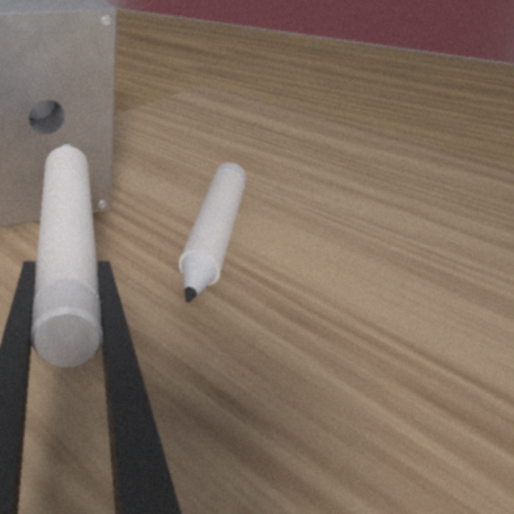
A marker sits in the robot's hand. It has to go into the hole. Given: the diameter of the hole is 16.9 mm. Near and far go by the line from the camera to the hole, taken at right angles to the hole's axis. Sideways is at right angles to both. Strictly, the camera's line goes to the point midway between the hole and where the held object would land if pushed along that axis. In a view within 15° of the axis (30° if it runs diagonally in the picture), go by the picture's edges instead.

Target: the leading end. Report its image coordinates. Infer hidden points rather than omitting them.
[66, 144]
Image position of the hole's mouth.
[47, 117]
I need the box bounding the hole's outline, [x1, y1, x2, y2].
[29, 99, 64, 134]
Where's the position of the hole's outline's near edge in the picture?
[38, 102]
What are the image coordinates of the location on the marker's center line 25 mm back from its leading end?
[66, 171]
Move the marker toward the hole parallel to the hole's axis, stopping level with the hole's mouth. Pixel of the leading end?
[54, 124]
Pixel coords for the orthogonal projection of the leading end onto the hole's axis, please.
[58, 136]
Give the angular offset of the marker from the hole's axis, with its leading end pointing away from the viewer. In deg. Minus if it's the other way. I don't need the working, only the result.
+7
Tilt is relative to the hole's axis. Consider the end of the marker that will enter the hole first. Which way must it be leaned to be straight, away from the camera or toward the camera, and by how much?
Toward the camera, 7°
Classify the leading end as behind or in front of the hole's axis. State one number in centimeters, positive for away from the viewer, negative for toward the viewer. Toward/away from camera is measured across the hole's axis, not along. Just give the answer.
+0.53
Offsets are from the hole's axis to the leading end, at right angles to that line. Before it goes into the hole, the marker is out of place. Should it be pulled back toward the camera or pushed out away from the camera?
Pulled back
